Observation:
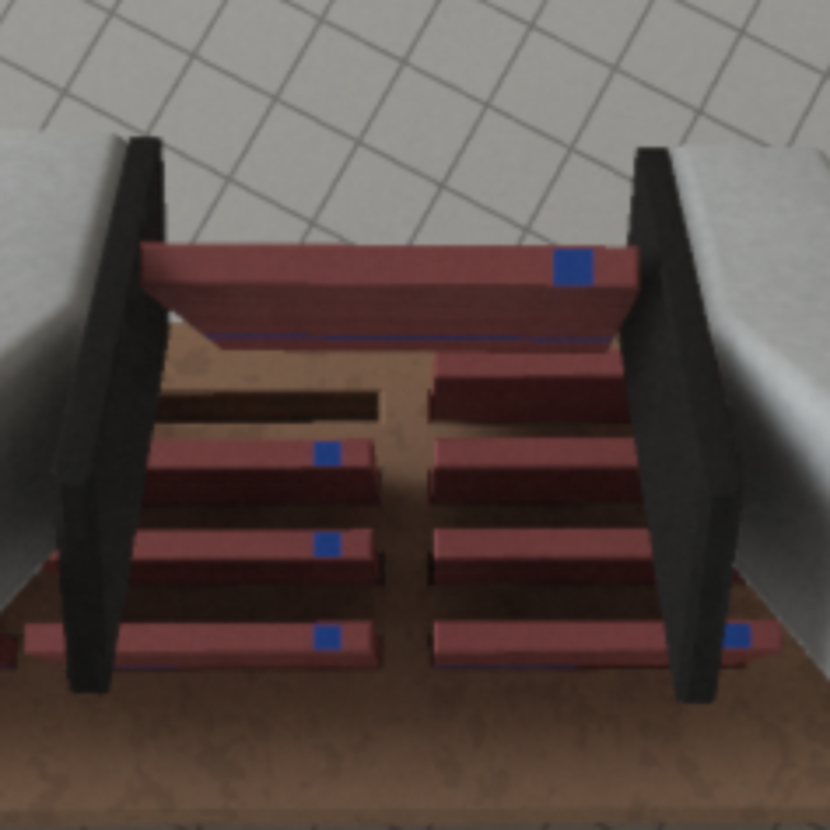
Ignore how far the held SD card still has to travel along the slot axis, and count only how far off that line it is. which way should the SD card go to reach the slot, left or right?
left
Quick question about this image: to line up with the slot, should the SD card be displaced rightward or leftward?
It should be displaced leftward.
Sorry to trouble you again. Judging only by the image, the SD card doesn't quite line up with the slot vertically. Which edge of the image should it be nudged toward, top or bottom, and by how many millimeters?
Top, 1 mm
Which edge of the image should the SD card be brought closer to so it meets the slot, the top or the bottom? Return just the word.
top
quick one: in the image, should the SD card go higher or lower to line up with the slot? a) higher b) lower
a
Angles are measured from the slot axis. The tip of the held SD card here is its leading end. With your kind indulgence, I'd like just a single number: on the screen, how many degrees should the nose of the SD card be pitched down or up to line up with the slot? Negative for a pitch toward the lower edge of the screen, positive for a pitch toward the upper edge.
-5°
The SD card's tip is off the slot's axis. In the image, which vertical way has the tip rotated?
Up
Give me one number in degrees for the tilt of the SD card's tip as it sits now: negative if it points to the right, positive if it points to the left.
-2°
